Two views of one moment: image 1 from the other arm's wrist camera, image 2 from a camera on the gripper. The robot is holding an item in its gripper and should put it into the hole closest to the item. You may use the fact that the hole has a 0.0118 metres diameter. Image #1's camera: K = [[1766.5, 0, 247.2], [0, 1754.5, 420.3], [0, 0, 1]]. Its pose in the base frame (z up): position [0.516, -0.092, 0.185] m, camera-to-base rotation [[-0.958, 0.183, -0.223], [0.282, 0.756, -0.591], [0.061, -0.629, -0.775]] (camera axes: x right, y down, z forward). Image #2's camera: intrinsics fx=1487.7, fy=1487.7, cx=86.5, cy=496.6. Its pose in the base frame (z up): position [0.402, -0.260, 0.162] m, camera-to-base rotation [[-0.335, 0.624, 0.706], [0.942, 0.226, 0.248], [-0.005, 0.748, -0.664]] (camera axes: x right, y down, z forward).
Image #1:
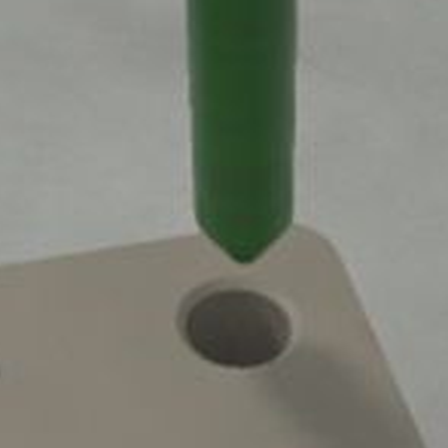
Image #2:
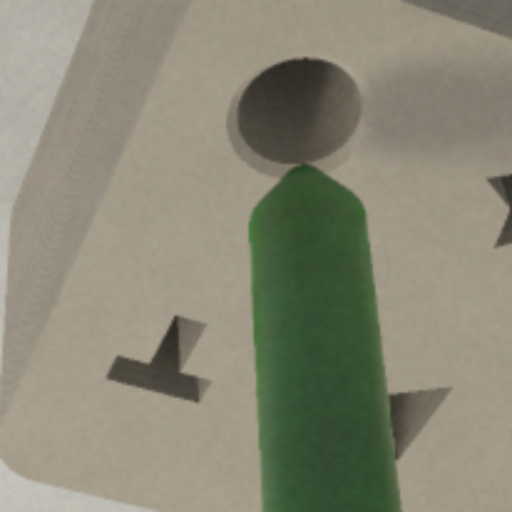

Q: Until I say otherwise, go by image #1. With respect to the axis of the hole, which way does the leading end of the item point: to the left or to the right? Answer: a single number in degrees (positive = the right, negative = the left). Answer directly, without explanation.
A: 4

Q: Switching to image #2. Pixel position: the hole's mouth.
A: [300, 119]

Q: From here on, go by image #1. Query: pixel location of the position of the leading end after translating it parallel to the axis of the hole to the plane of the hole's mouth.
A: [239, 316]

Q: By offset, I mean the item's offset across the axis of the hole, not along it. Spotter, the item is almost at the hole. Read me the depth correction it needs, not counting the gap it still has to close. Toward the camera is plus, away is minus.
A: +0.8 mm

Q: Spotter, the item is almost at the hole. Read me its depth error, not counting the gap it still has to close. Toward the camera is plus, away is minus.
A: -0.8 mm

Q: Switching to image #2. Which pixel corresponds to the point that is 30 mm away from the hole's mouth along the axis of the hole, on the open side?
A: [333, 333]

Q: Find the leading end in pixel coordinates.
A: [303, 178]

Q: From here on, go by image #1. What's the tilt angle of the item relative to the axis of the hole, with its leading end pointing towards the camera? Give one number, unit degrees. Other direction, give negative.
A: -1

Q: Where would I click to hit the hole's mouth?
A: [239, 321]

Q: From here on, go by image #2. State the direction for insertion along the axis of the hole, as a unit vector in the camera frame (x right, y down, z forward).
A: [0.00, -0.75, 0.66]

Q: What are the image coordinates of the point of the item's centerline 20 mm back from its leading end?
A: [317, 339]

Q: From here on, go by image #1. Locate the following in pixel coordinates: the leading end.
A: [244, 253]

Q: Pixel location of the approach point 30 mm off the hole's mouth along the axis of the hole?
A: [256, 114]

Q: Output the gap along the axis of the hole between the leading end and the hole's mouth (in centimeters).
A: 0.99

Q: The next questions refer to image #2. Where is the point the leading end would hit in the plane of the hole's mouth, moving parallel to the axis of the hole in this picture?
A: [293, 114]

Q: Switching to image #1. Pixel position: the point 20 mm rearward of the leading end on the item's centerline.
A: [242, 110]

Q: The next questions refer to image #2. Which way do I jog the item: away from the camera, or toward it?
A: away

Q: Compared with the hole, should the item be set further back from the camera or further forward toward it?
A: Further back
